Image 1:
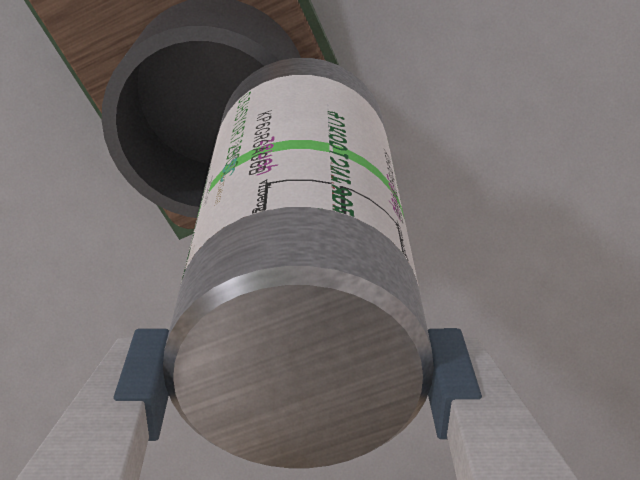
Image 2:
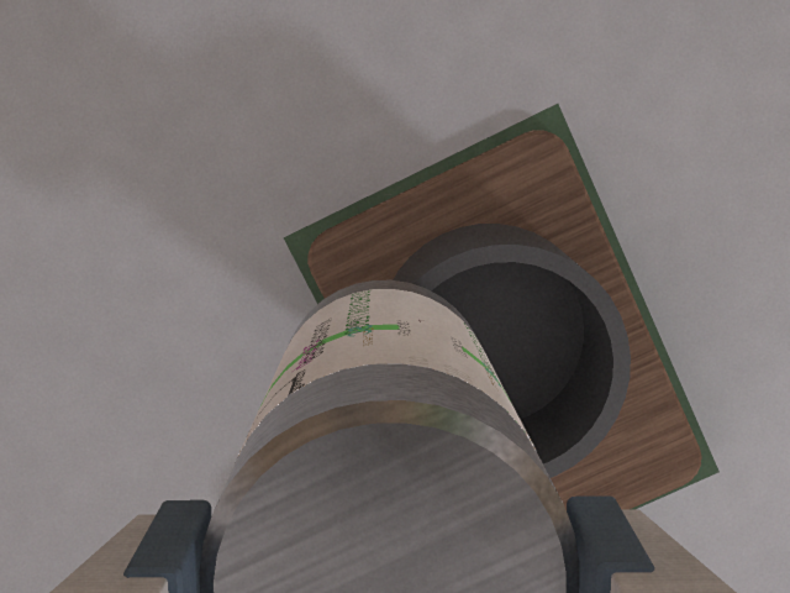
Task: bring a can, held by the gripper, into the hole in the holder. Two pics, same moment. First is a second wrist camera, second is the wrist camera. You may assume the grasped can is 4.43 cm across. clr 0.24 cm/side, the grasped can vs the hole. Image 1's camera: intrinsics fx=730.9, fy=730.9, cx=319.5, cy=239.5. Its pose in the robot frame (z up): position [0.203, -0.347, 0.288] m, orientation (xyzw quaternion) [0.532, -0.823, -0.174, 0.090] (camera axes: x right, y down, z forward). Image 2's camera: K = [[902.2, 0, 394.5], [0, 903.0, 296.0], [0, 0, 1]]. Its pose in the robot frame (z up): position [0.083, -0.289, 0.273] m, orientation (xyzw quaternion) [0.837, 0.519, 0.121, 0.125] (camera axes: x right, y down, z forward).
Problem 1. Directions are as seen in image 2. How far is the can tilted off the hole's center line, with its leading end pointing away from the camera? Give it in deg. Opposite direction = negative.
2.6
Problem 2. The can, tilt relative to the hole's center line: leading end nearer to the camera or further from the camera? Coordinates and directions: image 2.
further
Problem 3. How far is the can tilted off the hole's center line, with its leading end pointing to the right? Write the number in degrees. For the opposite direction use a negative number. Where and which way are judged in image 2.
-1.2
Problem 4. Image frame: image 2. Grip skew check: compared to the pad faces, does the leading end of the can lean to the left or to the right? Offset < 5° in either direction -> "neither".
neither
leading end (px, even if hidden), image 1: [302, 134]
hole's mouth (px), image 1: [205, 129]
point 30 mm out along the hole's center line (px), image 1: [191, 175]
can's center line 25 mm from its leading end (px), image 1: [302, 177]
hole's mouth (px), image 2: [504, 369]
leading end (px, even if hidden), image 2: [384, 378]
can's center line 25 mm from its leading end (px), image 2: [385, 411]
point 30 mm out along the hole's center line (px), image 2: [524, 415]
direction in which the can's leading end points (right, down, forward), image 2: [-0.02, -0.16, 0.99]
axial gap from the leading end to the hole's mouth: 4.2 mm
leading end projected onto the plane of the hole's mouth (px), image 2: [384, 372]
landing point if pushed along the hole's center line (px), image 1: [302, 128]
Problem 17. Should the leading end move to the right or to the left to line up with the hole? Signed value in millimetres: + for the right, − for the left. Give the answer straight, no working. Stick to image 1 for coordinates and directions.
-26.5
